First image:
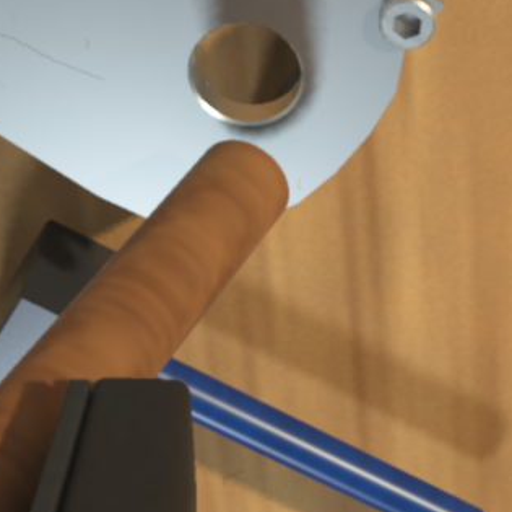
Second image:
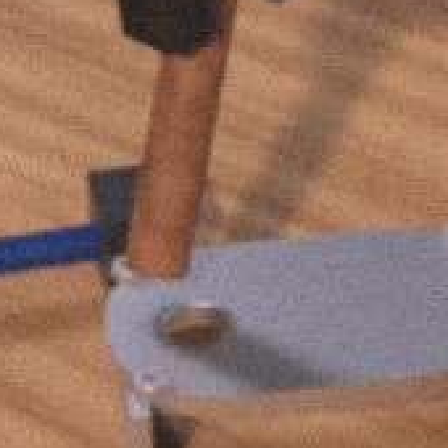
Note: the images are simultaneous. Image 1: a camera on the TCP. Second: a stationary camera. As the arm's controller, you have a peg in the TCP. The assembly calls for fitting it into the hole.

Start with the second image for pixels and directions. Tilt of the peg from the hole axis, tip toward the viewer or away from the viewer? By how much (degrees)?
Toward, 14.5°
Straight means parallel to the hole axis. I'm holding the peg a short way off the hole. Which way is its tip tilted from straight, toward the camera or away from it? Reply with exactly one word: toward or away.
toward
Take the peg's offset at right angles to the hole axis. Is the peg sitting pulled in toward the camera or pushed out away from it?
Pushed out away from the camera, 7 mm.
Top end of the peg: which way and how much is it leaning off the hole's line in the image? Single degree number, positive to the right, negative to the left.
13.2°
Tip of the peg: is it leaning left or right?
Left.
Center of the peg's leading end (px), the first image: (244, 182)
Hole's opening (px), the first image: (245, 74)
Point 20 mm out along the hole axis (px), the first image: (225, 169)
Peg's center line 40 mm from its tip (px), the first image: (54, 411)
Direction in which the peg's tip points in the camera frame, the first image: [0.35, -0.52, 0.78]
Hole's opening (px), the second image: (198, 324)
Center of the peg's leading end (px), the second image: (155, 269)
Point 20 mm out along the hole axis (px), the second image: (192, 222)
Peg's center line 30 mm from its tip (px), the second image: (187, 98)
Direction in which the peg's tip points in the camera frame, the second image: [-0.19, 0.95, 0.23]
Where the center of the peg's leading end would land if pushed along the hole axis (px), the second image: (157, 303)
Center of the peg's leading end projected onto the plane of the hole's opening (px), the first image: (250, 150)
